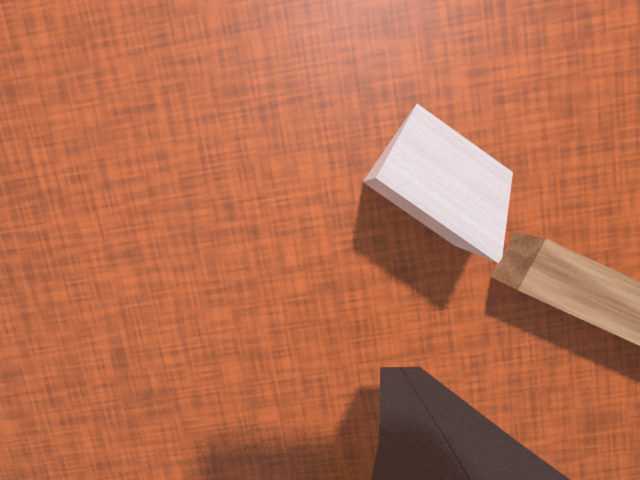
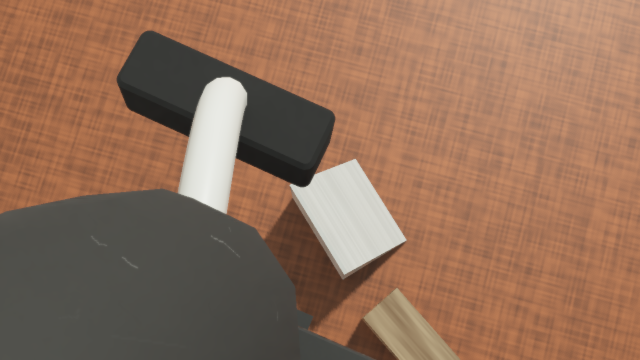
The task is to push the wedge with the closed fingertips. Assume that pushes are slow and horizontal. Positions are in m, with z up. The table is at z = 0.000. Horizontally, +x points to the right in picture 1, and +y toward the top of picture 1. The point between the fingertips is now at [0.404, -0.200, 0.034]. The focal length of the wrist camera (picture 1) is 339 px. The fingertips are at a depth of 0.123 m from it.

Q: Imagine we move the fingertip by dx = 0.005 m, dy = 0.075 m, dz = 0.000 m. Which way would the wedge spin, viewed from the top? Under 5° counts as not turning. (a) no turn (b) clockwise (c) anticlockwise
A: b

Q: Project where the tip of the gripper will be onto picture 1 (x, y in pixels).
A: [419, 166]

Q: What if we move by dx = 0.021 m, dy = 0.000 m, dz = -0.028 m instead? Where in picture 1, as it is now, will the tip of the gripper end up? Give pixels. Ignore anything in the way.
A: [433, 342]
